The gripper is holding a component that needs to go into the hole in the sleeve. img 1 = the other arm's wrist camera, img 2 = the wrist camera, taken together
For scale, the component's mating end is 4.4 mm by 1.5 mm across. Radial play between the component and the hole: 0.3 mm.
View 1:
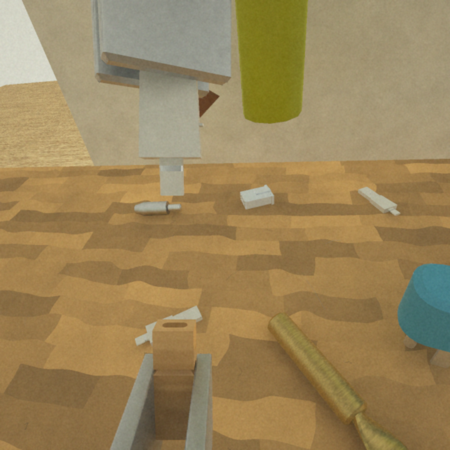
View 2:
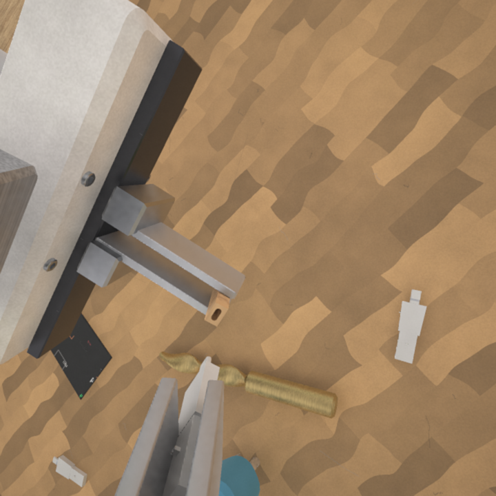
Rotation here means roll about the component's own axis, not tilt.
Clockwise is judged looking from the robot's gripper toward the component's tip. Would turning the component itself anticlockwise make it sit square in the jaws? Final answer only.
Yes
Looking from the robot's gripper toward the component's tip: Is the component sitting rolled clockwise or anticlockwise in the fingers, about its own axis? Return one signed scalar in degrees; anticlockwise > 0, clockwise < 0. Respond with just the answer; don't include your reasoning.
-29
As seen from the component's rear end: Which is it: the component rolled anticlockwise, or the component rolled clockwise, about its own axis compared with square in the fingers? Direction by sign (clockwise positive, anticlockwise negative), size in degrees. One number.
29
